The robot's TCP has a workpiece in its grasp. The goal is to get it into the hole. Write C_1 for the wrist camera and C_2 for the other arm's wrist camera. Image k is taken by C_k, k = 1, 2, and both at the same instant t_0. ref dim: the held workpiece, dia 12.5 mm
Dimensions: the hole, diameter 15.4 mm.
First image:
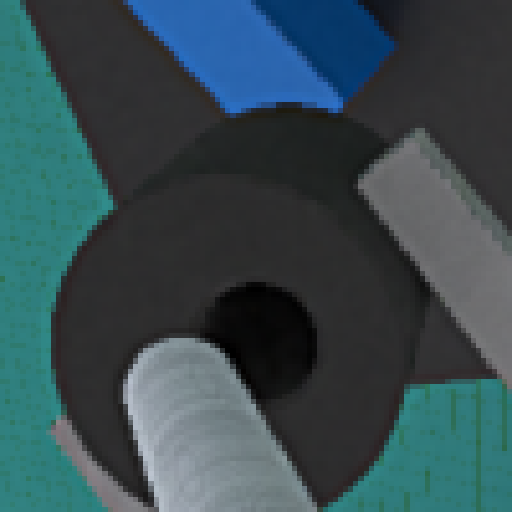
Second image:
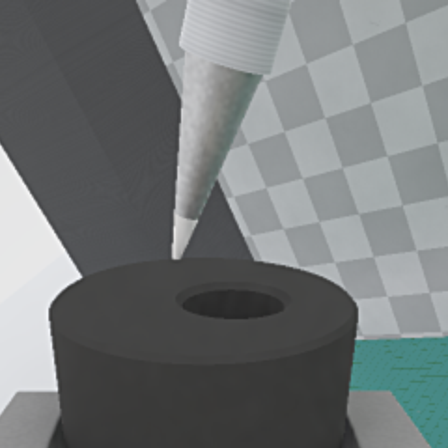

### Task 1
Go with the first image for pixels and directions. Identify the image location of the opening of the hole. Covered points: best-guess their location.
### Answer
(257, 345)

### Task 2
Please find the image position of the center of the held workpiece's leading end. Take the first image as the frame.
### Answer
(160, 346)

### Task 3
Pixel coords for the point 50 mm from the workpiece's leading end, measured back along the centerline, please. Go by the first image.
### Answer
(203, 441)

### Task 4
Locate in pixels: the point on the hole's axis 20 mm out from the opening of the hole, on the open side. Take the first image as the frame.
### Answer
(232, 388)

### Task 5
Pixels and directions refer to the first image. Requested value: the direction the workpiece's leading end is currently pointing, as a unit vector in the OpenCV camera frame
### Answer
[-0.18, -0.38, 0.91]

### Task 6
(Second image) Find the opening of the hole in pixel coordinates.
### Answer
(233, 298)

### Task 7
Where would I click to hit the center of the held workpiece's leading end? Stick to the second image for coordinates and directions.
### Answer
(176, 258)

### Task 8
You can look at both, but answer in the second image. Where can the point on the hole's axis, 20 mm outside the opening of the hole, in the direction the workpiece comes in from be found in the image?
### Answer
(237, 152)

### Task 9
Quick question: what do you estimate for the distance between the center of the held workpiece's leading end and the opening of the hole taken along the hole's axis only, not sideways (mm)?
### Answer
4.0 mm

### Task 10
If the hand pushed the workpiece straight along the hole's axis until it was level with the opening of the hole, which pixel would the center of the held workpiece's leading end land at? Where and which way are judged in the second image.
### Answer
(176, 283)

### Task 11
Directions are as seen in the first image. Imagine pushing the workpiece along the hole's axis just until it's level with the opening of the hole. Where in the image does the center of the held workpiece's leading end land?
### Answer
(167, 338)

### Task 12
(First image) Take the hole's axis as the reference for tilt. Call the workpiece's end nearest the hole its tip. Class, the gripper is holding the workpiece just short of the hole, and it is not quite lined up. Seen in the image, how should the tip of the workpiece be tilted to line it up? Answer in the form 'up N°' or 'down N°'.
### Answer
up 3.6°

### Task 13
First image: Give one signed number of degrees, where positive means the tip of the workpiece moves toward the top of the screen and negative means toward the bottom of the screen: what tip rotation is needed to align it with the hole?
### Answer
3.6

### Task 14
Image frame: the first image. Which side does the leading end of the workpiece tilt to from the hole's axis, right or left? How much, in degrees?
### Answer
Left, 16.0°

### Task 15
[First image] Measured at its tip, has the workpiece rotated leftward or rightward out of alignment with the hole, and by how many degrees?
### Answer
Leftward, 16.0°

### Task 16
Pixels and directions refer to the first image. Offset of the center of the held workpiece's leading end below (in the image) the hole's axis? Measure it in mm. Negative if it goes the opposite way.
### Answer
-0.5

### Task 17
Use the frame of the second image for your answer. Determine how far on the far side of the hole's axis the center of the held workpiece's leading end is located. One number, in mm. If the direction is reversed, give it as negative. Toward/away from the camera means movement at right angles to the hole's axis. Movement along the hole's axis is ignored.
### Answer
7.5
